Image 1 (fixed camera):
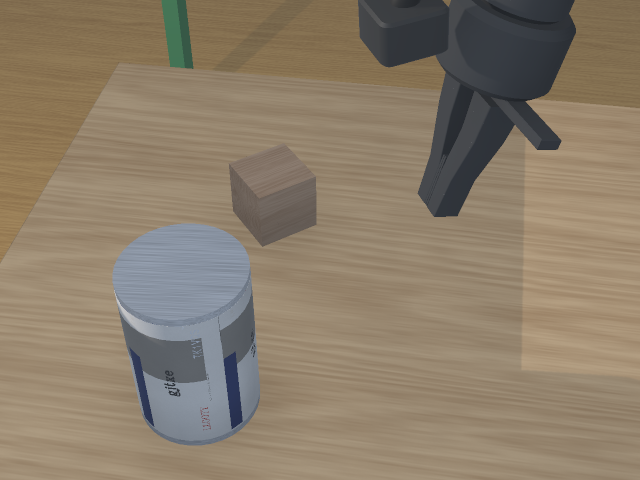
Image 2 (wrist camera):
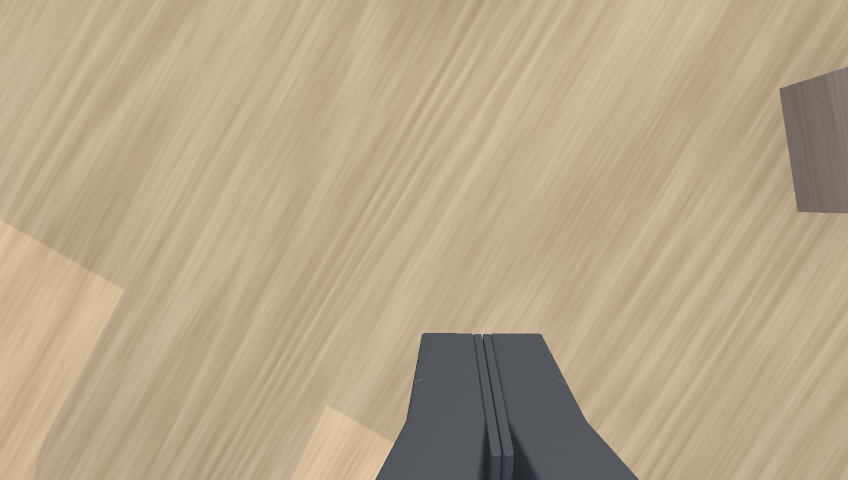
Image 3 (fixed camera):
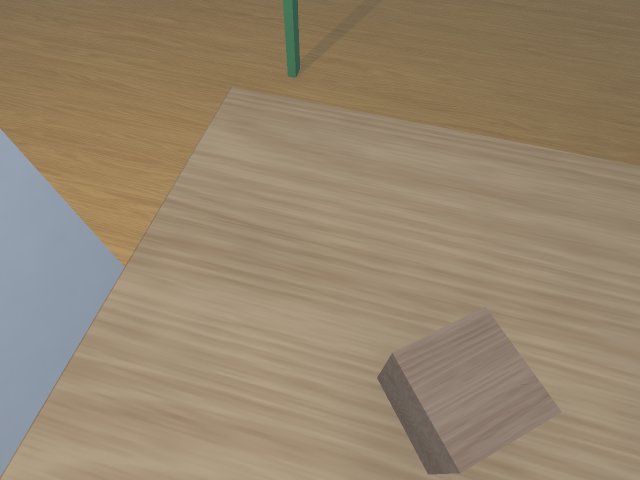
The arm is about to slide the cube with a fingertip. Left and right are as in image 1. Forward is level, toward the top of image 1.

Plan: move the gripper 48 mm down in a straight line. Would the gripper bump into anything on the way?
No.
